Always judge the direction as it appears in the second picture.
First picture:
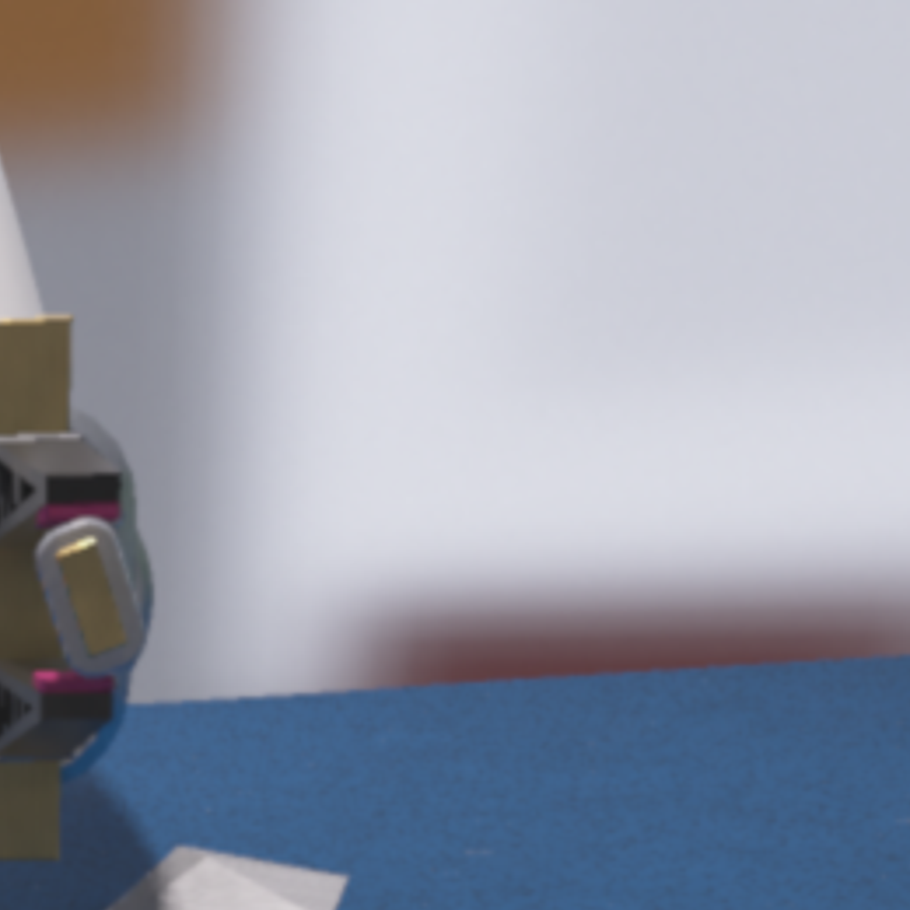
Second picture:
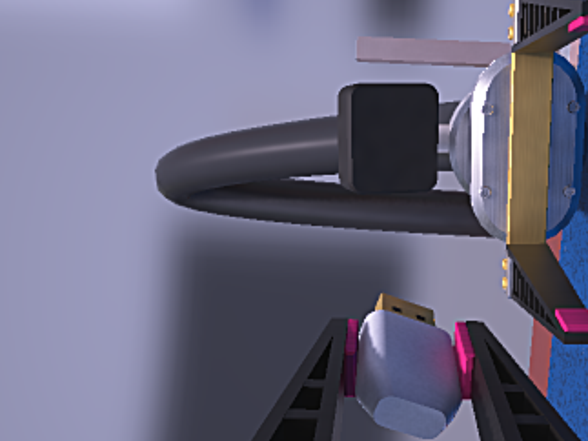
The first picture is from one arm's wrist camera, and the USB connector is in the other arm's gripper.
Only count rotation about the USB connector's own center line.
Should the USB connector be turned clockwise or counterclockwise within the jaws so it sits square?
Counterclockwise
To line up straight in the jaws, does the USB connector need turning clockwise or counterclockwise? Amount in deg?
19° counterclockwise
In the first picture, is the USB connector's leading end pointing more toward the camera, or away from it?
Toward
